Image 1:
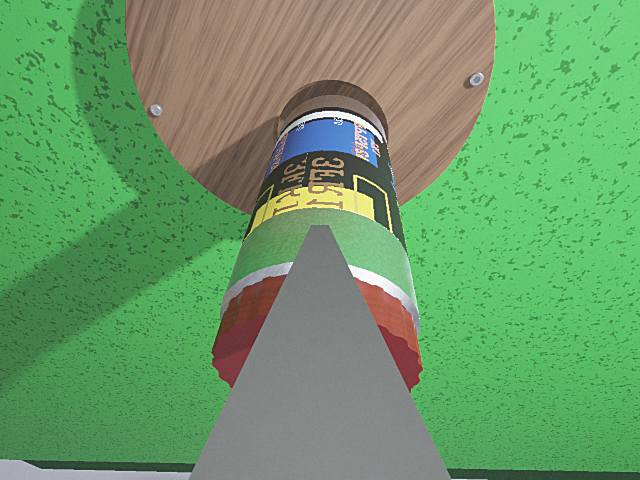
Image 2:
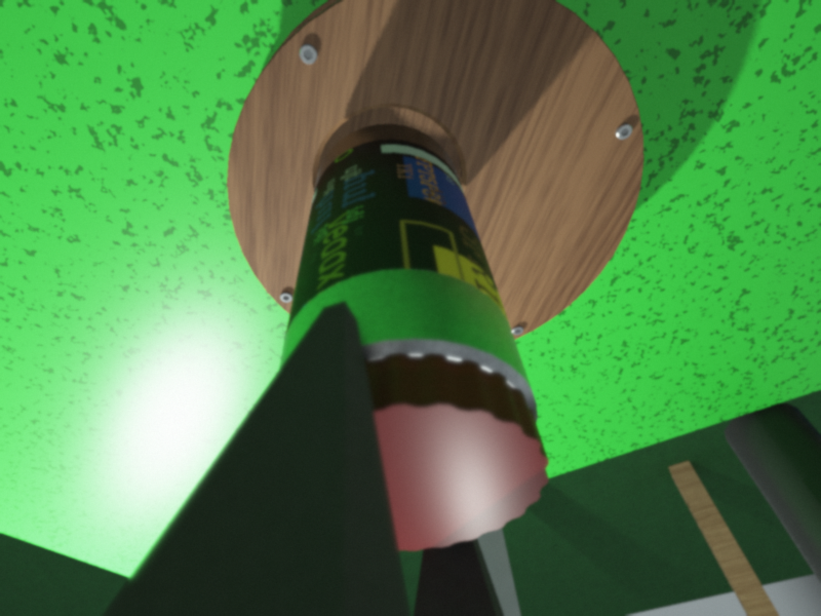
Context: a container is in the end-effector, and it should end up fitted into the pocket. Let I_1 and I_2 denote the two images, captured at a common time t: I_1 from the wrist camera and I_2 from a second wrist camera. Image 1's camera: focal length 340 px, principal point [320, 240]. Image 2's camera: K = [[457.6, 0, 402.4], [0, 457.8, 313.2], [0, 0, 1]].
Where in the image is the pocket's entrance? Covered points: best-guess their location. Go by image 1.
[330, 140]
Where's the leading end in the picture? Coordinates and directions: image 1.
[332, 148]
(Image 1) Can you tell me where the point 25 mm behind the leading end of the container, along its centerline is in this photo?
[330, 170]
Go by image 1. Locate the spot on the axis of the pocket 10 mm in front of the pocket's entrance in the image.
[329, 148]
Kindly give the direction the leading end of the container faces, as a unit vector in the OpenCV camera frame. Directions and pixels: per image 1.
[0.06, -0.67, 0.74]
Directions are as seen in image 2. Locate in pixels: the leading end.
[387, 195]
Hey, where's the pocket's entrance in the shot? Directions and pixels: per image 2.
[390, 184]
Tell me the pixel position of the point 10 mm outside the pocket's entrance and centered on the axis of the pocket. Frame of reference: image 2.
[391, 194]
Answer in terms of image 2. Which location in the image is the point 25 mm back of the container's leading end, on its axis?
[389, 224]
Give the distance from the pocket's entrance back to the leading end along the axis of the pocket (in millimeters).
9.5
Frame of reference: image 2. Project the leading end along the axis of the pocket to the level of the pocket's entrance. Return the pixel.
[387, 185]
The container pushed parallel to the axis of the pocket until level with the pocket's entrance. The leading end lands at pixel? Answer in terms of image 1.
[332, 140]
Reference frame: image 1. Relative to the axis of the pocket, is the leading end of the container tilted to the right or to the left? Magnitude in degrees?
0°
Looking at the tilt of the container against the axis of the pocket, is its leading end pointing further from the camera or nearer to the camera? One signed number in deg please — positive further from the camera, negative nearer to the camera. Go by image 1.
0
